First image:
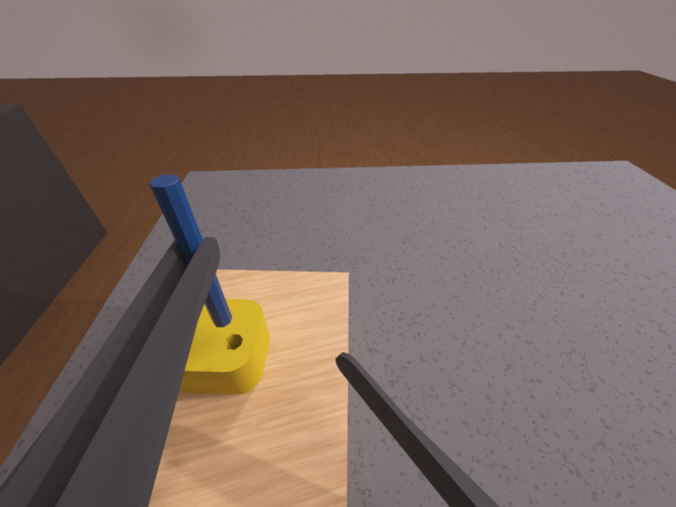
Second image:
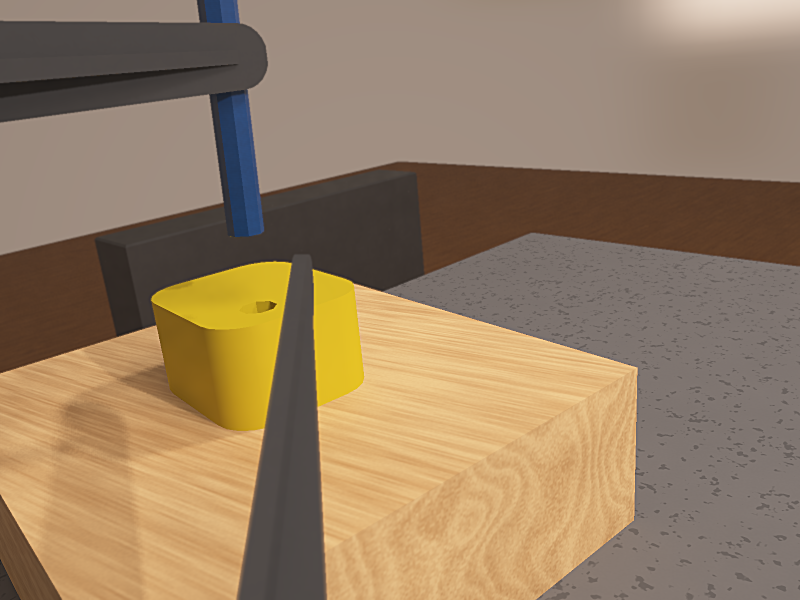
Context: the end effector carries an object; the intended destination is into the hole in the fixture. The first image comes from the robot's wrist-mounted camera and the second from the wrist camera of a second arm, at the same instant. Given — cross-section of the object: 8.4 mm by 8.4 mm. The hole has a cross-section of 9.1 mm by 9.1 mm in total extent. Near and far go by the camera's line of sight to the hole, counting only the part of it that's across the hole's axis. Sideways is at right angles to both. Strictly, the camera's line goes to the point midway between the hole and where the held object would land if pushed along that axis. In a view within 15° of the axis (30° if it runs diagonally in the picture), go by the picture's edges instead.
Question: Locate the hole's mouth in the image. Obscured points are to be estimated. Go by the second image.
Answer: (258, 307)
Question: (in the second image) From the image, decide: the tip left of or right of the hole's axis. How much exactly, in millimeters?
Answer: 0.0 mm
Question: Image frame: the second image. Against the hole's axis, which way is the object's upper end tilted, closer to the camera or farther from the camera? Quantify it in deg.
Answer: farther, 1.2°
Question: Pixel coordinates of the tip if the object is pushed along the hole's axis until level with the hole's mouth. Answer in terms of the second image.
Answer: (257, 306)
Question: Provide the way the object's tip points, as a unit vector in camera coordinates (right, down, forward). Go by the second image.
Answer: [0.06, 0.95, 0.29]
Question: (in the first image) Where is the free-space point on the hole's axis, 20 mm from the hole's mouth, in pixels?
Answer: (223, 320)
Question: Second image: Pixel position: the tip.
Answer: (246, 233)
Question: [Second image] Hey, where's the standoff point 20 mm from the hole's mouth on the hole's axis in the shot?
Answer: (246, 232)
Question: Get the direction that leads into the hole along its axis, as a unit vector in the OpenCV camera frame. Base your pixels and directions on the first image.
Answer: [0.00, 0.73, 0.69]
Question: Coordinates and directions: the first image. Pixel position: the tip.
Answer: (222, 320)
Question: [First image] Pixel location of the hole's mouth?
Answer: (233, 341)
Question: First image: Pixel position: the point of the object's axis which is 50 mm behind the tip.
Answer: (189, 240)
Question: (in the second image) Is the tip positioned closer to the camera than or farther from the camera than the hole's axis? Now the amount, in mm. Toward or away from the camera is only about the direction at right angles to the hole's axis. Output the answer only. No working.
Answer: farther, 0.7 mm
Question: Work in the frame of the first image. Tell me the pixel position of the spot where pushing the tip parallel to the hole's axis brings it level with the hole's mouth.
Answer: (232, 341)
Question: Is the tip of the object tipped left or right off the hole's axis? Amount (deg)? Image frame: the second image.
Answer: left, 1.9°
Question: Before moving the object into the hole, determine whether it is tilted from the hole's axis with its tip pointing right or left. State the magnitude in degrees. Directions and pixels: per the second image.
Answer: left, 1.9°
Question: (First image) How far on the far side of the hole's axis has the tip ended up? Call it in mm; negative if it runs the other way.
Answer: 0.6
